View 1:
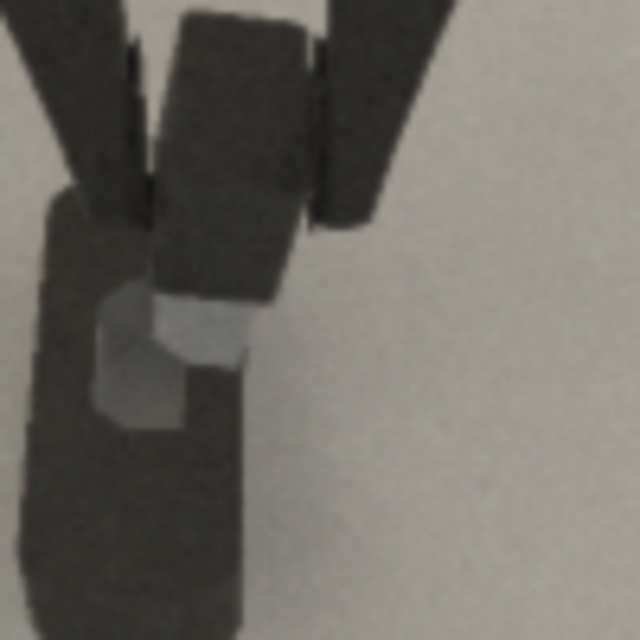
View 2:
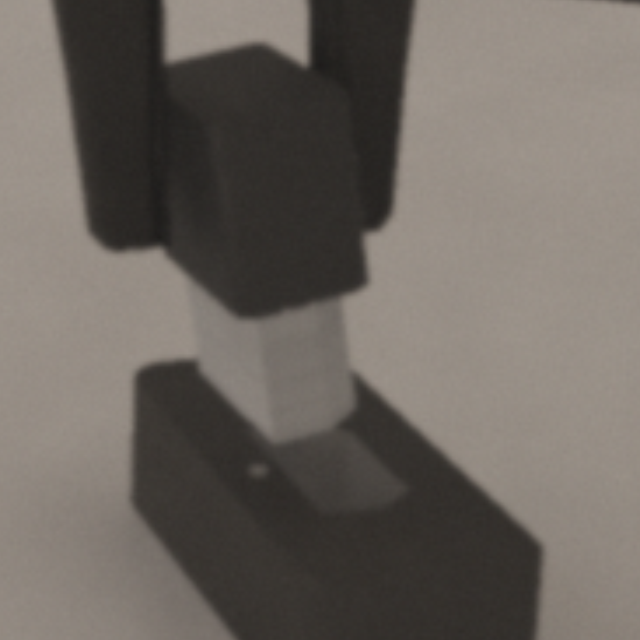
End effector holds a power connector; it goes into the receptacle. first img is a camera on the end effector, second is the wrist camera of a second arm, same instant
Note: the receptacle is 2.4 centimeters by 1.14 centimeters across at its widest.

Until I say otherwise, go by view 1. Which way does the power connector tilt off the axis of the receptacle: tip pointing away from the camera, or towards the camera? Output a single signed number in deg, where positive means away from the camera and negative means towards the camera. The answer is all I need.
3
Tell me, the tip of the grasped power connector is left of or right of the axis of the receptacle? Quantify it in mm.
7.4 mm right
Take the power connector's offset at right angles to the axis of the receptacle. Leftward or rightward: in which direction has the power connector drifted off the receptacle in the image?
Rightward
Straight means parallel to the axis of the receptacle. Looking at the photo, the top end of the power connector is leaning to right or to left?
right
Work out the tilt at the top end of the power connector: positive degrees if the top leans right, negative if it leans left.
+10°
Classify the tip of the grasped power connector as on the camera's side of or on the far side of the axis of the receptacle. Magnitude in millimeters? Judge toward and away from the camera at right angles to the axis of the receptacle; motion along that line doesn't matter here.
2.1 mm to the far side
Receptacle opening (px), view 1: (140, 352)
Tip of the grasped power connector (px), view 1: (196, 287)
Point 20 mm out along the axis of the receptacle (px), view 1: (133, 251)
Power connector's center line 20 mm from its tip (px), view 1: (222, 185)
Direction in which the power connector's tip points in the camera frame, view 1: [-0.17, 0.64, 0.75]
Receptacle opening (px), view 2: (330, 465)
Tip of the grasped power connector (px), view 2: (282, 396)
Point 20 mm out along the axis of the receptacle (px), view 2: (340, 293)
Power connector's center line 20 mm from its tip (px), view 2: (257, 221)
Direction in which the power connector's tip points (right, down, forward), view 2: [0.15, 0.93, 0.33]
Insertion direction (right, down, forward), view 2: [-0.02, 0.95, 0.32]
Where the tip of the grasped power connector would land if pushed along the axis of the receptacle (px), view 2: (277, 480)
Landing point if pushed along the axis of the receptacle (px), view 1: (197, 336)
